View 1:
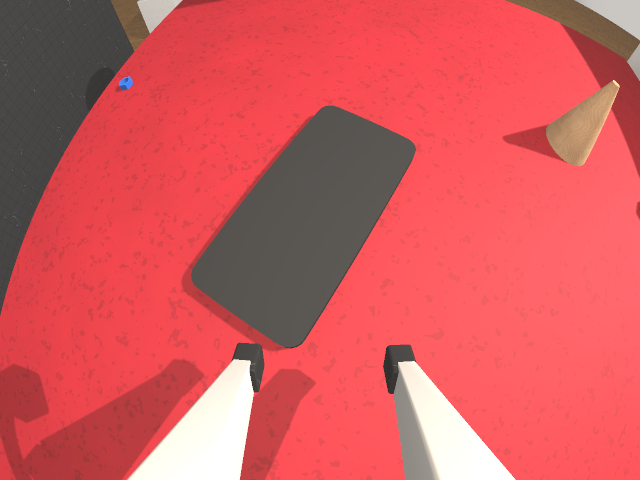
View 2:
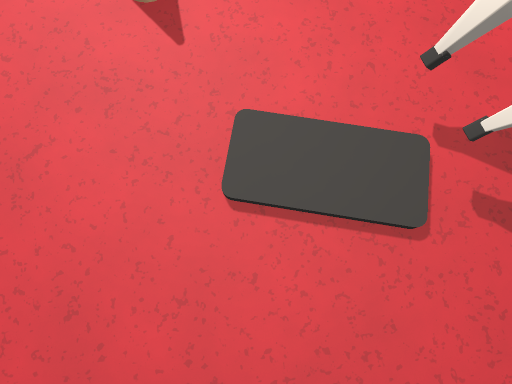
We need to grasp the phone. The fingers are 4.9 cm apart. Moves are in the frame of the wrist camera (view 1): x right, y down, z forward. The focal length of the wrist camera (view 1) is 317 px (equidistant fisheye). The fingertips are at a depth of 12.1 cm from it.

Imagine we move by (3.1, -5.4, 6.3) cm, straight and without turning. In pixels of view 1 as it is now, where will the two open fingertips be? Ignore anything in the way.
(334, 228) and (416, 229)

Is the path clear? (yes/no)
no

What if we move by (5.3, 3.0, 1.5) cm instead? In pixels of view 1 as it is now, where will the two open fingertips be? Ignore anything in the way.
(382, 401) and (474, 392)

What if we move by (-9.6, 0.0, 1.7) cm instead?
(100, 326) and (175, 337)

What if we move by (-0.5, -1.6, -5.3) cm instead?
(204, 370) and (411, 375)
